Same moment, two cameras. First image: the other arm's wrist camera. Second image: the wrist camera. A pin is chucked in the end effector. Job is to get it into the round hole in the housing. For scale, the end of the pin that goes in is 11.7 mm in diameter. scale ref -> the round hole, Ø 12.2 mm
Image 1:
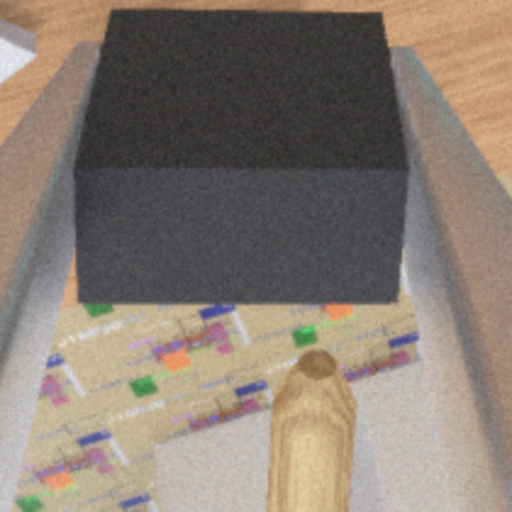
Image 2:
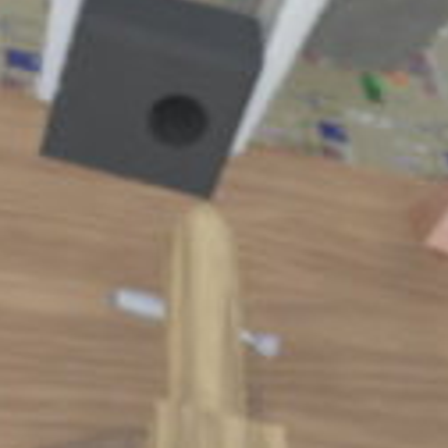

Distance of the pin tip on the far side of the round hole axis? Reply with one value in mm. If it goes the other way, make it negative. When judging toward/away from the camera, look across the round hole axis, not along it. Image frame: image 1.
2
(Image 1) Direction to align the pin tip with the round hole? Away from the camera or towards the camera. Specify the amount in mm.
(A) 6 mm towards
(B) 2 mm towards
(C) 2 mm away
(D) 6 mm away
B
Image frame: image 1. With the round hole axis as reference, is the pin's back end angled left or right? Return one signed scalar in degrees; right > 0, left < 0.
-0.5
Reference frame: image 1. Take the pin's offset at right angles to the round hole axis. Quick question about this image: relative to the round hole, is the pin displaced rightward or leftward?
It's displaced rightward.
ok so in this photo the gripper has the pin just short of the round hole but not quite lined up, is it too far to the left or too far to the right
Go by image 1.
too far to the right
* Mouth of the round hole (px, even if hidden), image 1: (285, 225)
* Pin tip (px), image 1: (317, 364)
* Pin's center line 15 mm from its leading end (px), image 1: (311, 449)
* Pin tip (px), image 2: (202, 216)
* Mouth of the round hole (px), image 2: (177, 121)
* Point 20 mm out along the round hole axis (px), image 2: (175, 187)
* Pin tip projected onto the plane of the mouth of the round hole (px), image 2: (201, 134)
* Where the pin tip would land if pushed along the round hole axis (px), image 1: (325, 218)
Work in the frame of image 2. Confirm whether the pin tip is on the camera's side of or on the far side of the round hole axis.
Far side
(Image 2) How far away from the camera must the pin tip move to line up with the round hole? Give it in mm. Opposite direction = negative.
-3
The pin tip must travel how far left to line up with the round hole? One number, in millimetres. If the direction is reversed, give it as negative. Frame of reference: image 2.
5
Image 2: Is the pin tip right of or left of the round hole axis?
Right
